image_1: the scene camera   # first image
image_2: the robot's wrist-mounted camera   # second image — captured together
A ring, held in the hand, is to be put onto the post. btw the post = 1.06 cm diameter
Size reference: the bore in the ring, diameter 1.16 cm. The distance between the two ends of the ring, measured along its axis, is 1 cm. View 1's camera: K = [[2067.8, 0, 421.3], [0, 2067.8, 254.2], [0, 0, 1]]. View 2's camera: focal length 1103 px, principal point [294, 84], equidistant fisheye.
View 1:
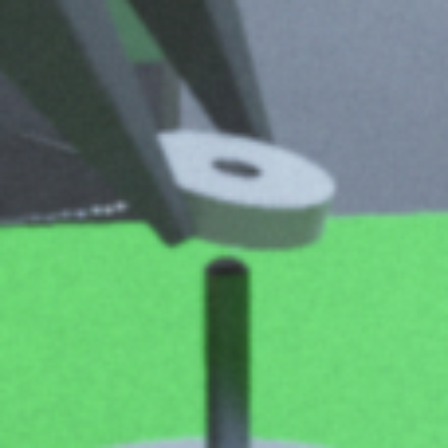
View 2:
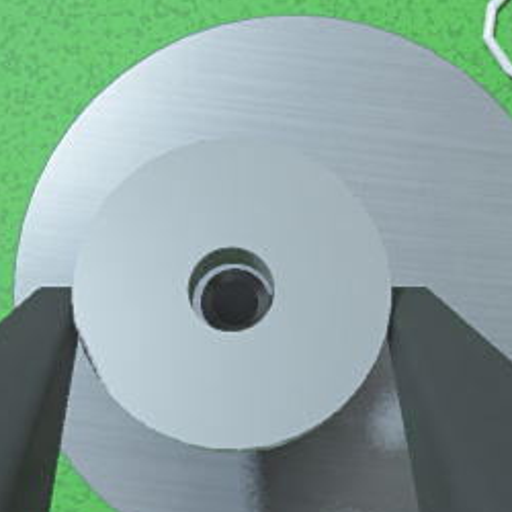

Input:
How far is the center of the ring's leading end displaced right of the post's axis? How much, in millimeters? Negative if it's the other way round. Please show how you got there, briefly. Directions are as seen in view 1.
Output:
Leading end at [227, 212], post at [226, 260]
Gap along the axis ≈ 10.8 mm
Pushed straight on, it lands at [227, 260]
Its miss has a component of 0.9 px right
Scale that way ≈ 4.64 px/mm
Offset = 0.9 / 4.64 = 0.2 mm
Answer: +0.2
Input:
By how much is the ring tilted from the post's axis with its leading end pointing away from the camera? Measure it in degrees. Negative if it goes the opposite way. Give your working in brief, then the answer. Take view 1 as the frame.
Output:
If it were straight, the ring would be seen about 73° from end-on
It's seen about 70° from end-on
Its tail end leans 73 - 70 = 3° towards the camera, so its leading end points away from the camera
Answer: +3
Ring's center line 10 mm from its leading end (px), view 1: [236, 169]
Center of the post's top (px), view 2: [235, 302]
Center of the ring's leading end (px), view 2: [233, 303]
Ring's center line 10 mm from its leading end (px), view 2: [231, 289]
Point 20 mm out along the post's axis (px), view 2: [235, 305]
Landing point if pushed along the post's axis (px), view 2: [233, 302]
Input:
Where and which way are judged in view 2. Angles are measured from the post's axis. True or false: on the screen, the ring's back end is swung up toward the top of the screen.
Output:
True
